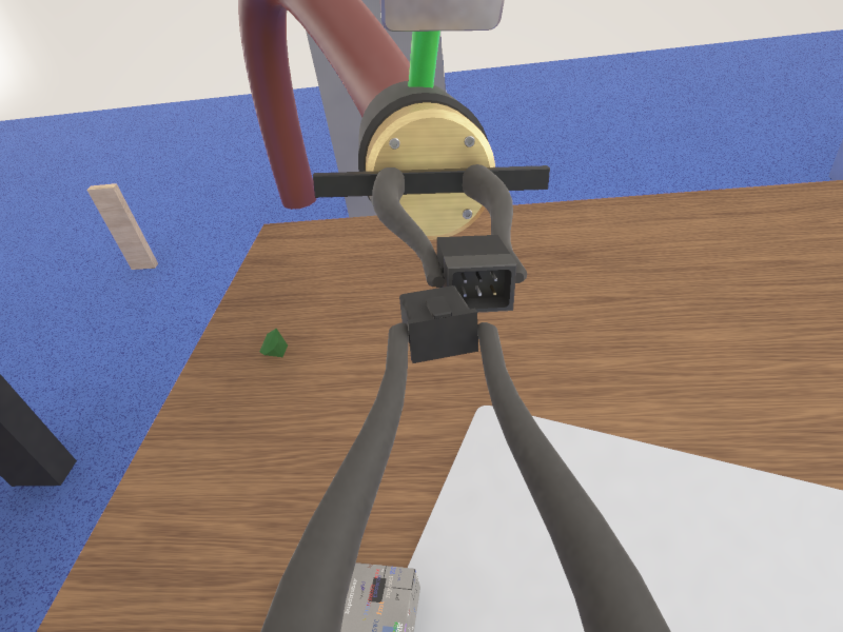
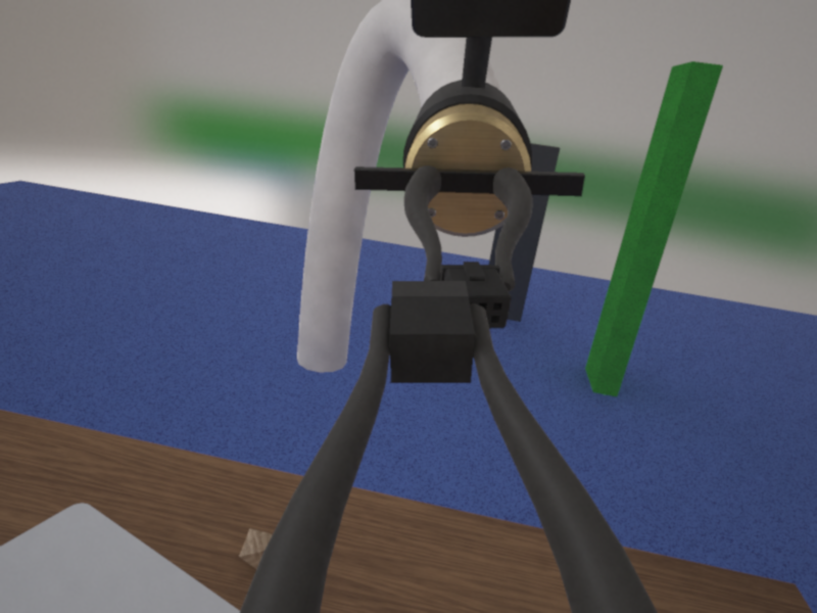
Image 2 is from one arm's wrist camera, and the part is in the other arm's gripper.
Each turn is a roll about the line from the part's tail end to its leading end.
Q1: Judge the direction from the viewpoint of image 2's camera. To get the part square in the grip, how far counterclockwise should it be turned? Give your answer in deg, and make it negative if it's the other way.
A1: 4

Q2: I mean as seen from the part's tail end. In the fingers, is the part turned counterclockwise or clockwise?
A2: Counterclockwise
